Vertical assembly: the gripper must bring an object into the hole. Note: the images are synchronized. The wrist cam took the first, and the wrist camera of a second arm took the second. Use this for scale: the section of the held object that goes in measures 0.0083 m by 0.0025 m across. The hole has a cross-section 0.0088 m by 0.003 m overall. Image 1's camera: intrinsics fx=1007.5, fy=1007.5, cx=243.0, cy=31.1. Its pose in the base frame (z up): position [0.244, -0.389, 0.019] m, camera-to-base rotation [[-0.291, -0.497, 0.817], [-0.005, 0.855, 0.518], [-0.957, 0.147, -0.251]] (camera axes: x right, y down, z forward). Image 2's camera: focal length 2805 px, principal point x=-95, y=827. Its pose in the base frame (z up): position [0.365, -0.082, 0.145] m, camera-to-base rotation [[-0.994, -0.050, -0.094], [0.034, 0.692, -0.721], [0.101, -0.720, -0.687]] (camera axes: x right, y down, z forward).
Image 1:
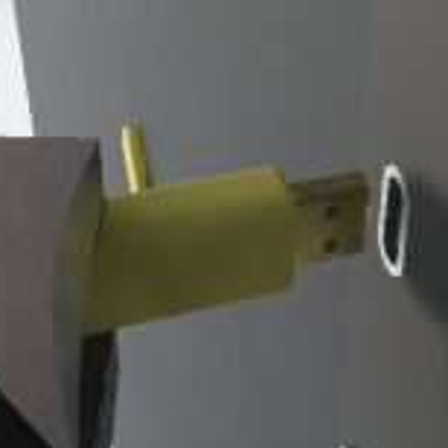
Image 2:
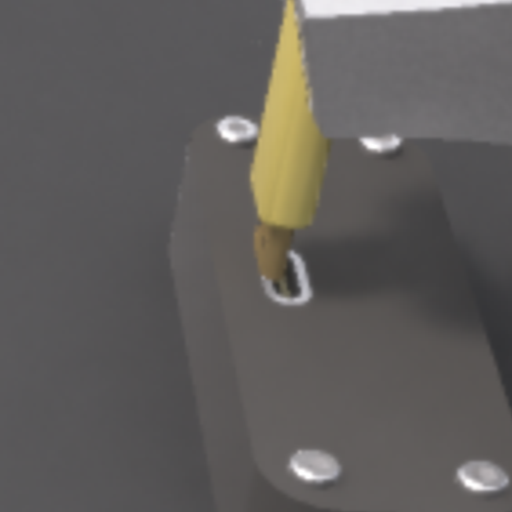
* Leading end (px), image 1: x=362, y=211
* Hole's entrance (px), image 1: x=393, y=221
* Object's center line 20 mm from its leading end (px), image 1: x=127, y=260
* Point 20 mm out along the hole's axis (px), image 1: x=156, y=271
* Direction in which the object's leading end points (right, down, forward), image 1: [0.96, -0.15, 0.25]
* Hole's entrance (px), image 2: x=283, y=276
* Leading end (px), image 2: x=268, y=260
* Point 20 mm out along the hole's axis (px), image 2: x=322, y=104
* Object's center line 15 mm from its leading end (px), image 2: x=296, y=132
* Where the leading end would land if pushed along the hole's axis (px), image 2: x=264, y=275
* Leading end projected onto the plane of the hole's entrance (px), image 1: x=383, y=207
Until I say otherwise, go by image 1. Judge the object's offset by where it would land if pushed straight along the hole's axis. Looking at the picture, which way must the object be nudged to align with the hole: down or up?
Down
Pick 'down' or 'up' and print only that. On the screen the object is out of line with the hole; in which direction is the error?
up
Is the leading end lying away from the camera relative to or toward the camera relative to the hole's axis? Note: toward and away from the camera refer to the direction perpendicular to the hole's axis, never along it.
Away
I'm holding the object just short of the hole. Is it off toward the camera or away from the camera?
It's off away from the camera.
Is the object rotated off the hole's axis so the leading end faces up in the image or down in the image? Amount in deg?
0.0°
